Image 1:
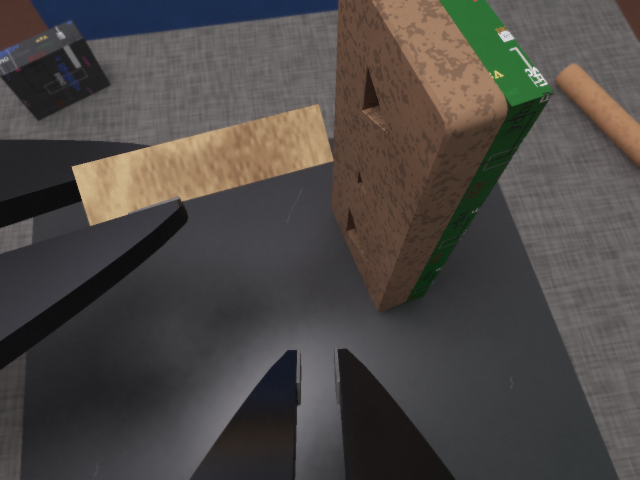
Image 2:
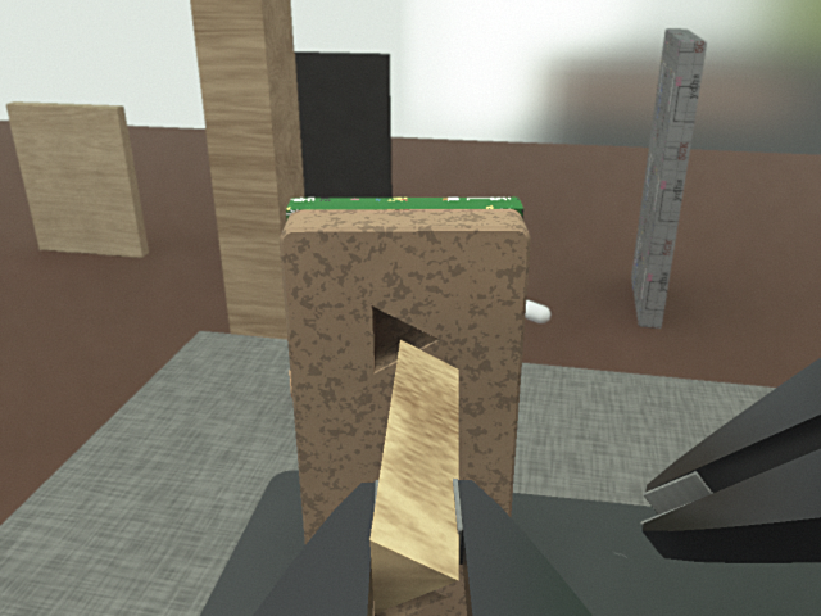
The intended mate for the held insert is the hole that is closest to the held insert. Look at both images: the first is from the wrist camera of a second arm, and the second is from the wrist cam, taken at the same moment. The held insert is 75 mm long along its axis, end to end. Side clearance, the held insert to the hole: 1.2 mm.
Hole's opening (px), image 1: (371, 103)
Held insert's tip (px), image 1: (323, 135)
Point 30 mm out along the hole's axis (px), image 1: (286, 130)
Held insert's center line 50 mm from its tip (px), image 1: (167, 175)
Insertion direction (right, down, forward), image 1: [0.94, -0.33, 0.13]
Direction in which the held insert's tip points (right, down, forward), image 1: [0.96, -0.27, 0.11]
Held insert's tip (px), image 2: (420, 369)
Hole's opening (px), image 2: (395, 340)
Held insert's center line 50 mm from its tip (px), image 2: (409, 489)
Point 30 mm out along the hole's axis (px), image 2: (393, 394)
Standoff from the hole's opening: 19.9 mm
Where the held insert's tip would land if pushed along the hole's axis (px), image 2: (419, 335)
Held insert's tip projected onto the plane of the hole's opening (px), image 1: (381, 116)
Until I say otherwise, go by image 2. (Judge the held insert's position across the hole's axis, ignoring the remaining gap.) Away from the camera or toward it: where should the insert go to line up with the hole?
Away from it
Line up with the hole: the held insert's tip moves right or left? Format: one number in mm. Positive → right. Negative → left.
-7.1
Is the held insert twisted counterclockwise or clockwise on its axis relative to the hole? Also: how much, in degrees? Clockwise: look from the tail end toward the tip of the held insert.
Counterclockwise, 1°
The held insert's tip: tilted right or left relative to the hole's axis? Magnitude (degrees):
Right, 4°
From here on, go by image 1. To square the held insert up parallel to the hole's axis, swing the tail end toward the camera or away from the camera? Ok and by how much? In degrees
Toward, 2°
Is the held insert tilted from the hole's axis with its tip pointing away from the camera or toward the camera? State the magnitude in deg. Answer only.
Toward, 2°
